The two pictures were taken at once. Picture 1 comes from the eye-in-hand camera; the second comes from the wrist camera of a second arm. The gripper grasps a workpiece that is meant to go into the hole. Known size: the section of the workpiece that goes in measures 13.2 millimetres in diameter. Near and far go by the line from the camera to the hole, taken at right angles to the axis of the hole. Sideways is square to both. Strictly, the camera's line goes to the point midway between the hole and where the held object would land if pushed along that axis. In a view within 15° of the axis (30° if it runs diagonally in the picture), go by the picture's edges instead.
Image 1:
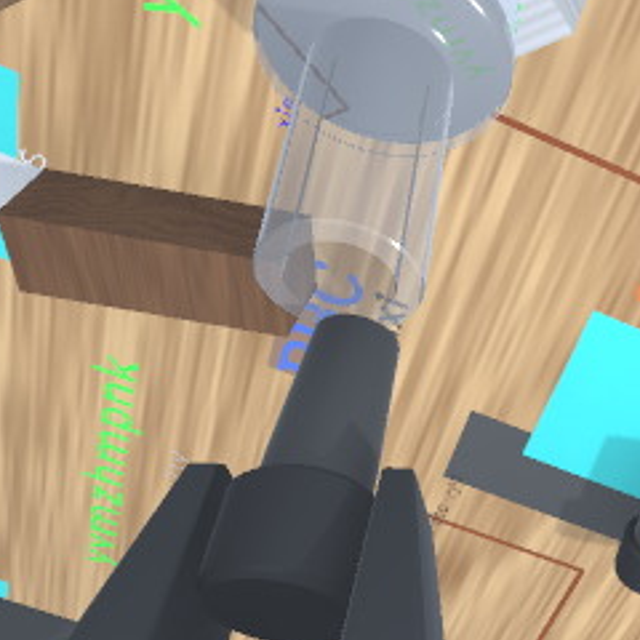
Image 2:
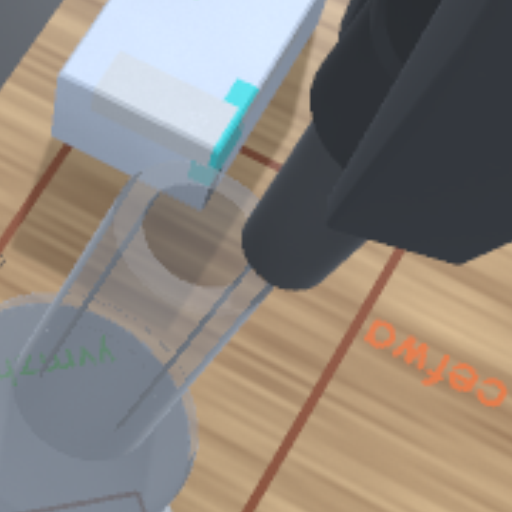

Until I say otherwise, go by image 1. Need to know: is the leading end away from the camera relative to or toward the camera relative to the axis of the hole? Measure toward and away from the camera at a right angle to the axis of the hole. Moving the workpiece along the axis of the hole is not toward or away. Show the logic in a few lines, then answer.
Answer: Image 1: leading end at (356, 342), hole at (339, 280)
Image 2: leading end at (286, 247), hole at (199, 234)
Let g be the gap along the axis, d the offset away from image 1's camera, and s the offset to the right in image 1
s ≈ 3.4 mm
In image 1 it looks 7.3 mm out along the axis: 0.76 g + 0.65 d - 0.01 s = 7.3
In image 2 it looks 8.8 mm across the axis (right is positive): 1.0 d - 0.09 s = 8.8
Solving: g = 1.9 mm, d = 9.1 mm
Answer: Away

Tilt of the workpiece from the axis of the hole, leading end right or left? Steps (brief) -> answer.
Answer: Leading end at (356, 342)
30 mm back along its center line: (299, 543)
If it were straight, that would be at (318, 546)
The difference has a component of 19.4 px left
At about 9.19 px/mm, that's 19.4 / 9.19 = 2.1 mm
Its rear end leans asin(2.1 / 30) = 4° that way, so its leading end points right
Answer: Right

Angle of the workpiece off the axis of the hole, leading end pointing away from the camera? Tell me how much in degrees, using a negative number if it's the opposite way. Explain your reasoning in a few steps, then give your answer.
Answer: Leading end at (356, 342)
30 mm back along its center line: (299, 543)
If it were straight, that would be at (318, 546)
The difference has a component of 0.2 px toward the camera
At about 4.04 px/mm, that's 0.2 / 4.04 = 0.0 mm
Its rear end leans asin(0.0 / 30) = 0° that way
Answer: 0
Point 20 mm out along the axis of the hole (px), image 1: (312, 412)
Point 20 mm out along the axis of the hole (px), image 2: (278, 127)
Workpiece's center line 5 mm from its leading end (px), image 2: (306, 225)
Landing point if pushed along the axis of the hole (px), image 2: (279, 256)
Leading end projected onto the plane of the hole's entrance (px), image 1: (358, 331)

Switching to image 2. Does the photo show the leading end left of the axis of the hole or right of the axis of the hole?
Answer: Right

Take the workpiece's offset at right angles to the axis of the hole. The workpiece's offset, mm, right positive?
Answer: 8.6 mm
